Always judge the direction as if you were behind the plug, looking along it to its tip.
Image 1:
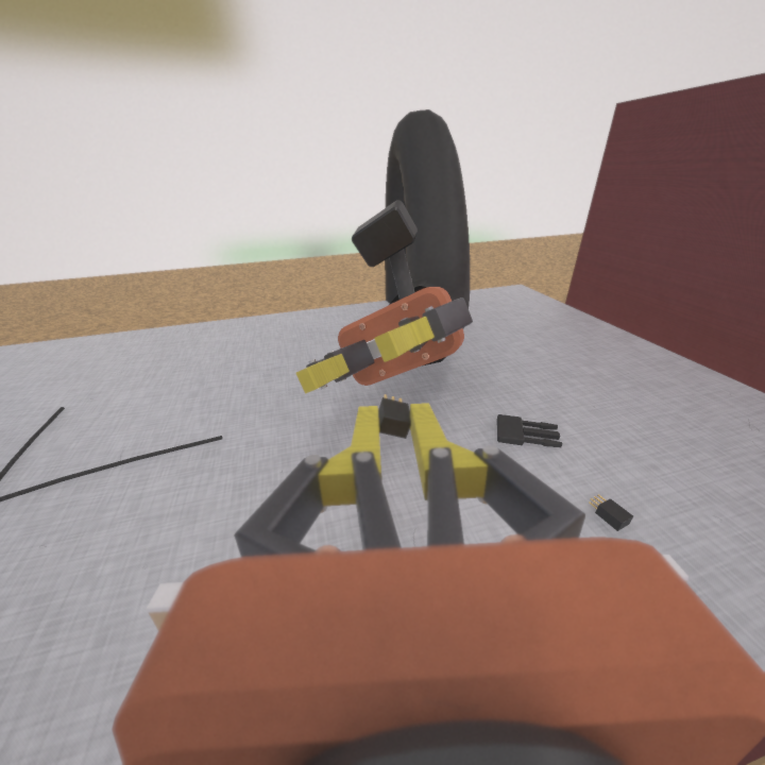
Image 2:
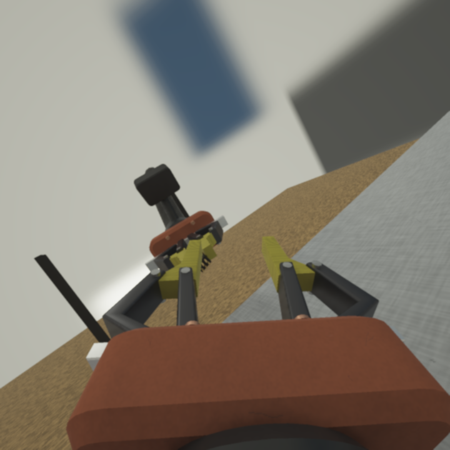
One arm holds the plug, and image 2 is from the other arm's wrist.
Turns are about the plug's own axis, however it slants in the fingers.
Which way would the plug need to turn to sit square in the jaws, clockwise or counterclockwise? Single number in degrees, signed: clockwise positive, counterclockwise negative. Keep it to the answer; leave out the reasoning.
-18

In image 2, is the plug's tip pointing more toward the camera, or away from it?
toward
